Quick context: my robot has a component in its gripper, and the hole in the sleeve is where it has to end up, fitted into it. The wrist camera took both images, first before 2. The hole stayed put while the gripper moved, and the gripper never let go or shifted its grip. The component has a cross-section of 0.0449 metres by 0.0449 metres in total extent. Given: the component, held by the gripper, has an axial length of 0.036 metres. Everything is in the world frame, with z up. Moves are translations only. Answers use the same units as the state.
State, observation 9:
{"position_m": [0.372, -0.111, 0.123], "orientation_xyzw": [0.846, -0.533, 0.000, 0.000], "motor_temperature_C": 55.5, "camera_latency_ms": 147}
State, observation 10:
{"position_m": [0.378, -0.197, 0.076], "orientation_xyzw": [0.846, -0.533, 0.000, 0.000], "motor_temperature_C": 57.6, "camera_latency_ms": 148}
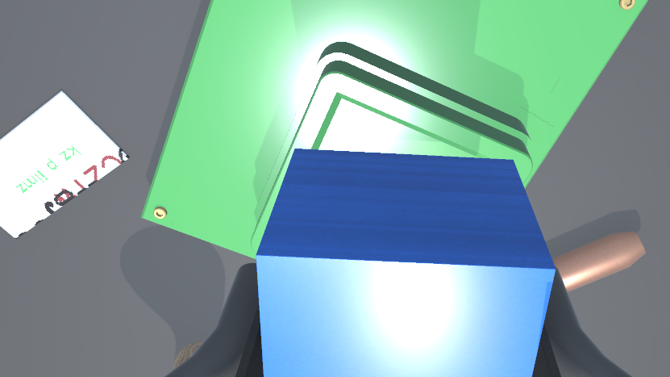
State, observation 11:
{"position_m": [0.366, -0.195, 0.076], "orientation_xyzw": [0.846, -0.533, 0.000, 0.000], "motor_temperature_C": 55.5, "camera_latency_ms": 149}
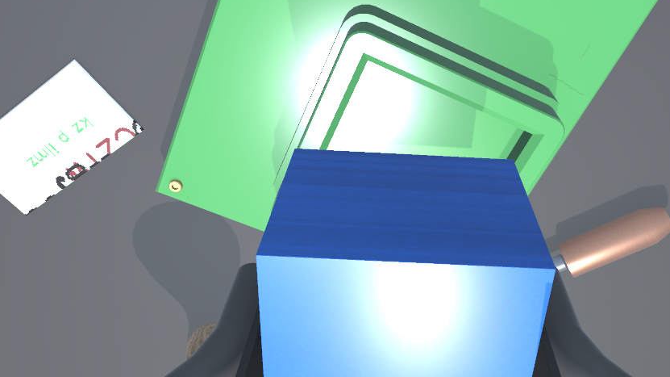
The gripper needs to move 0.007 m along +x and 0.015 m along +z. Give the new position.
[0.373, -0.195, 0.091]

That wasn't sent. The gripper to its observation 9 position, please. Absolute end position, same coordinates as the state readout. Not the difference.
[0.372, -0.111, 0.123]

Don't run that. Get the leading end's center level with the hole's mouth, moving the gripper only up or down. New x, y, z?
[0.366, -0.195, 0.047]

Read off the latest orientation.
[0.846, -0.533, 0.000, 0.000]
